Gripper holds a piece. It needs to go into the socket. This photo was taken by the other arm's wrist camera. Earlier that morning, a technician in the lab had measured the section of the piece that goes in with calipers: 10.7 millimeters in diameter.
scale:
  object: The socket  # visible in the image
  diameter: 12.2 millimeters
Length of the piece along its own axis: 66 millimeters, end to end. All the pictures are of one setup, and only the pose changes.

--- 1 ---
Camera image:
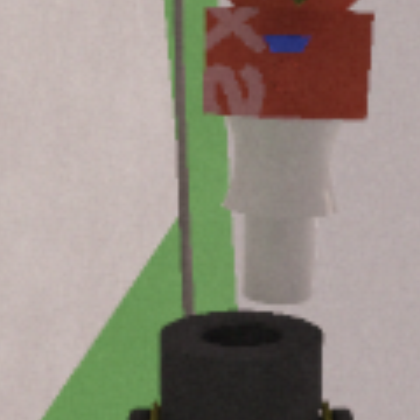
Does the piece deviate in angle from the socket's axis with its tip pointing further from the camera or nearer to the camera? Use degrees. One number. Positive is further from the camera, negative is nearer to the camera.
1

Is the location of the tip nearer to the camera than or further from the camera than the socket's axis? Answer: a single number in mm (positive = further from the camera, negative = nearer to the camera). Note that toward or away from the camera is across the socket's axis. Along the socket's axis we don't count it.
0
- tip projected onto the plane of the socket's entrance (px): (276, 332)
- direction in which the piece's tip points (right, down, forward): [-0.03, 0.95, 0.31]

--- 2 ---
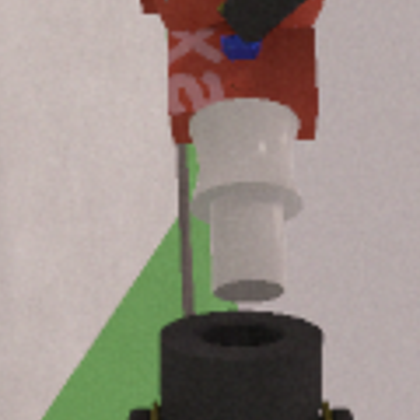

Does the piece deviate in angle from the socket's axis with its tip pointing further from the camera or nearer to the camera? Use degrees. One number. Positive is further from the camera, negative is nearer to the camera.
-34

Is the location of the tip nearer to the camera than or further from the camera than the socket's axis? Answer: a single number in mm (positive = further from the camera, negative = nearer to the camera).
-4
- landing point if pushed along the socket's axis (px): (249, 341)
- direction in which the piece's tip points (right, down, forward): [0.03, 0.96, -0.29]

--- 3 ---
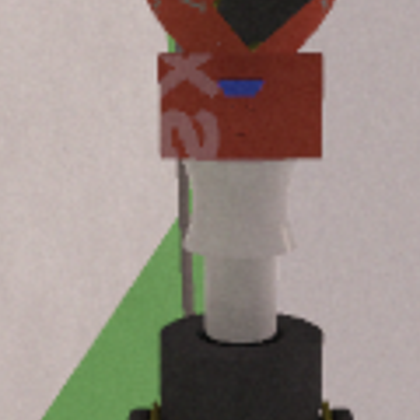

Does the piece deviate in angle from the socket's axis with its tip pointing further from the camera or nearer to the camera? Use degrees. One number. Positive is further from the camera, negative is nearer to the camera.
0

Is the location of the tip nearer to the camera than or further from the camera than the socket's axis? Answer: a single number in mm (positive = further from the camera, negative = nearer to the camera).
0
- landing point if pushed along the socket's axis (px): (240, 333)
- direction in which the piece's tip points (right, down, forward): [0.00, 0.96, 0.29]

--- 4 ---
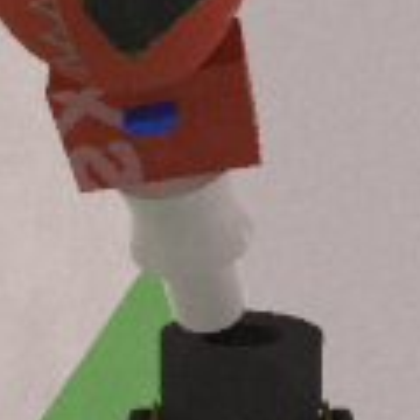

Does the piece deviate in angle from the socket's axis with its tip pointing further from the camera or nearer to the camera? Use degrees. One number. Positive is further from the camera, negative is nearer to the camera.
29

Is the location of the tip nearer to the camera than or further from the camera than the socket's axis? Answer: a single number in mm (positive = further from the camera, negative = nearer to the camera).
-6
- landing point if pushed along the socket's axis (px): (210, 345)
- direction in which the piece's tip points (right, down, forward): [0.16, 0.69, 0.71]

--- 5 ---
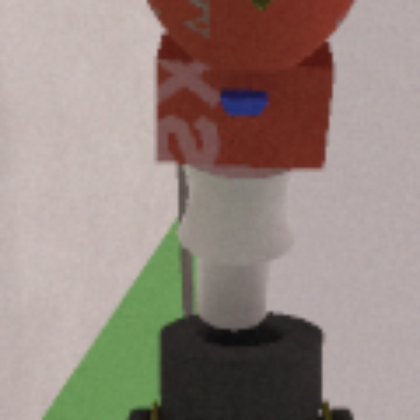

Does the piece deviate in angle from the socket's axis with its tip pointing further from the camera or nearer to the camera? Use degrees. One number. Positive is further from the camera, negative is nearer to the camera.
19

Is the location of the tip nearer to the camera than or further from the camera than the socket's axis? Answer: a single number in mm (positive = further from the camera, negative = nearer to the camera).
3
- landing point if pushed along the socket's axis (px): (232, 327)
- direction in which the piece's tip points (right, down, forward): [-0.05, 0.81, 0.58]
